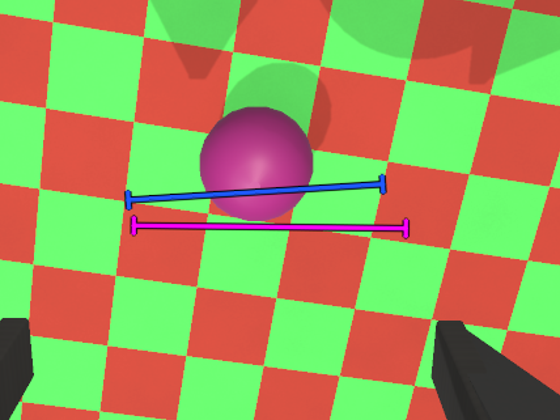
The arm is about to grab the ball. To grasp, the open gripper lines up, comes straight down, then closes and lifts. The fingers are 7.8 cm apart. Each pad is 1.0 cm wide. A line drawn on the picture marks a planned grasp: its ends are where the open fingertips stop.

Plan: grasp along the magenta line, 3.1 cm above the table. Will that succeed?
No.
